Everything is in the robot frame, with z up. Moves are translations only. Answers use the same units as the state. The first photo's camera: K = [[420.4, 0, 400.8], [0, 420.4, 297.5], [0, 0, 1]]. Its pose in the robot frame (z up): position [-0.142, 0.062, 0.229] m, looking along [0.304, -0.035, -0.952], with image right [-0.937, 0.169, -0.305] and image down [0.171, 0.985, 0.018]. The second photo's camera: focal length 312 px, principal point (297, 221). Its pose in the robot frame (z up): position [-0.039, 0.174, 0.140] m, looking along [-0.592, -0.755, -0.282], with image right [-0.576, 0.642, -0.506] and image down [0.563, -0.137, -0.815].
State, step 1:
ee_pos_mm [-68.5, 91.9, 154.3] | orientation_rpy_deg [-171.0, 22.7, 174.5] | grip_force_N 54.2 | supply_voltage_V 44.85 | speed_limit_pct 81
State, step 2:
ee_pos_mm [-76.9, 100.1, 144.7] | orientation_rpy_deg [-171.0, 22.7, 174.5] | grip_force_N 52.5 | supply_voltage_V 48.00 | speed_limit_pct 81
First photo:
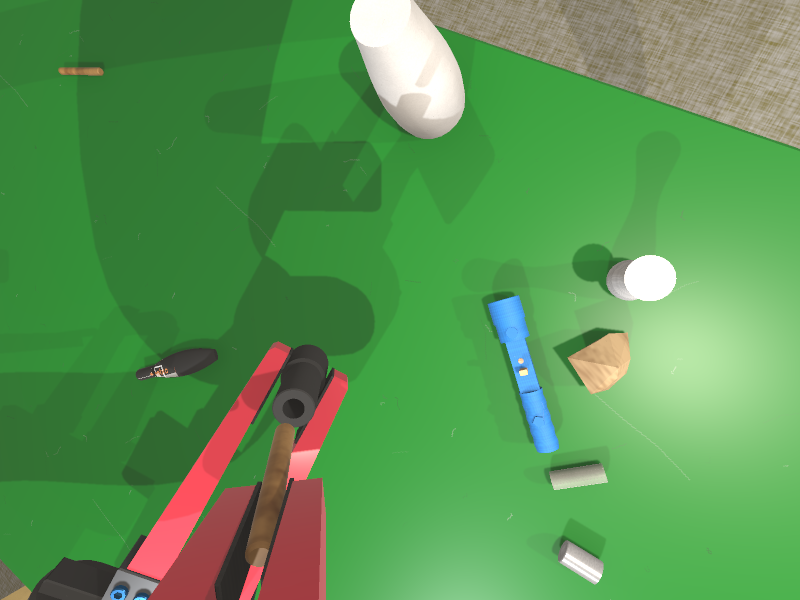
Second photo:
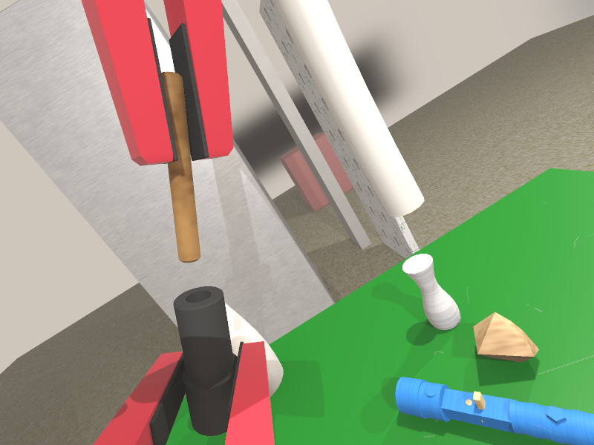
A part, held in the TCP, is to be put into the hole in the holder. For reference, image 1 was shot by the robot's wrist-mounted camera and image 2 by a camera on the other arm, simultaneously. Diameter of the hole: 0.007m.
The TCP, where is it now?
[-76.9, 100.1, 144.7]

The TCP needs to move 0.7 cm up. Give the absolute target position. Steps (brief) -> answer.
Now at [-76.9, 100.1, 144.7]
Move by [0.0, 0.0, 7.0]
x: -76.9 + 0.0 = -76.9
y: 100.1 + 0.0 = 100.1
z: 144.7 + 7.0 = 151.7
So: [-76.9, 100.1, 151.7]
